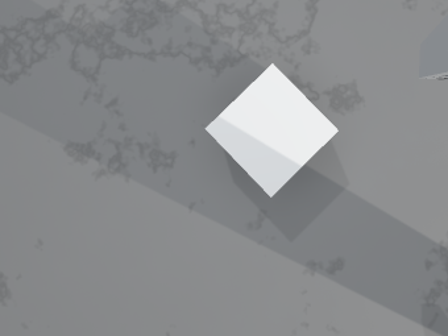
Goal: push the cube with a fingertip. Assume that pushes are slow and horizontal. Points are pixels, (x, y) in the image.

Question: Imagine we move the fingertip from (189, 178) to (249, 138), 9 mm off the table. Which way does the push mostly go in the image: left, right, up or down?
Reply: right

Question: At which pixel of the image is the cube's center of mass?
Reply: (271, 128)

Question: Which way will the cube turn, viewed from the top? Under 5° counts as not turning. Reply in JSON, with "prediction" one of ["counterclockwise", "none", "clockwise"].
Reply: {"prediction": "none"}
